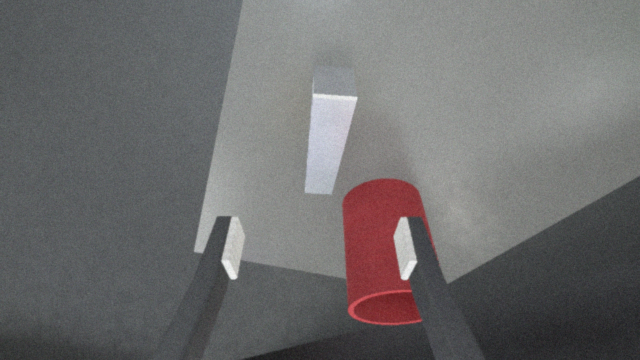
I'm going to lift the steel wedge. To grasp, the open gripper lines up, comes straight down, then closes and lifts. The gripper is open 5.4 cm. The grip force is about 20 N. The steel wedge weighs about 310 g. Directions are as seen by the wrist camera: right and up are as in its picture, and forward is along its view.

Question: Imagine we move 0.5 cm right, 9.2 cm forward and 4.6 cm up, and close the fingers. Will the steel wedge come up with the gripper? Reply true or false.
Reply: true

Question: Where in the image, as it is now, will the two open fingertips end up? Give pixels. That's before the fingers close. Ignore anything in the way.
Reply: [286, 134] and [368, 135]

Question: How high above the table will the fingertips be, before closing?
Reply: 0.8 cm
